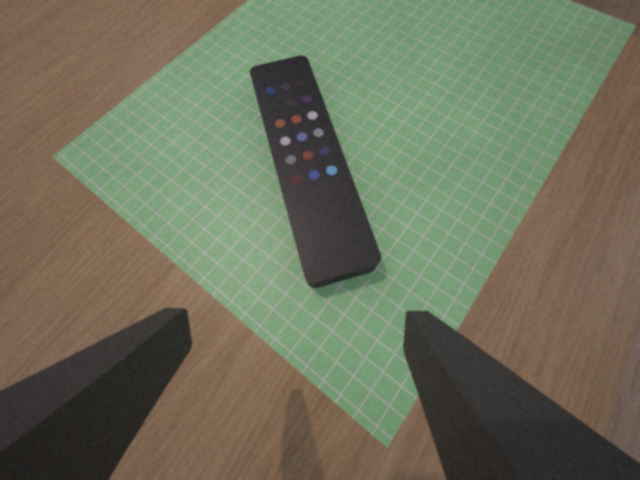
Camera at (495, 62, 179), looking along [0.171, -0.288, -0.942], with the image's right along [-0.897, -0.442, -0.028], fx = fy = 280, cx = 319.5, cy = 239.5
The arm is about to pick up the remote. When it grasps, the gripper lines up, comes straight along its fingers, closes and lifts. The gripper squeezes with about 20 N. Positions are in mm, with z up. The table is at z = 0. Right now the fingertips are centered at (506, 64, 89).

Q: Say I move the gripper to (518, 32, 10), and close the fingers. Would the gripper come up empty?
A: Yes

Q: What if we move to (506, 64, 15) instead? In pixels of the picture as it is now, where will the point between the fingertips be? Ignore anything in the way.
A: (310, 333)

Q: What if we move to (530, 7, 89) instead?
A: (308, 158)

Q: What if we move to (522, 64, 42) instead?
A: (275, 315)

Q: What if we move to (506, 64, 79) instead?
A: (299, 329)

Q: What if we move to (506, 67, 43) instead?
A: (303, 337)

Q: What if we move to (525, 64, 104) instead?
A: (226, 294)

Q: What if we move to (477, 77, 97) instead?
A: (368, 431)

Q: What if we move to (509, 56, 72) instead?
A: (302, 306)
